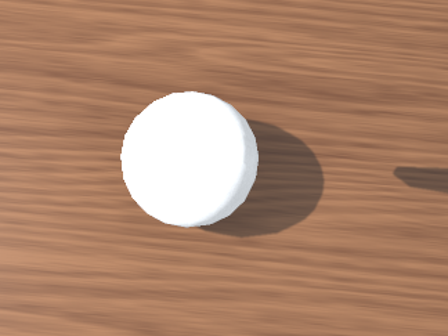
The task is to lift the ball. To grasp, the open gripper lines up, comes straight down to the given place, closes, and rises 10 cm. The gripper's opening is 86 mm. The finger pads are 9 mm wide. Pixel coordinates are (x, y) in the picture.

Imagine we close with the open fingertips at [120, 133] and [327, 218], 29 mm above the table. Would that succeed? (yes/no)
yes
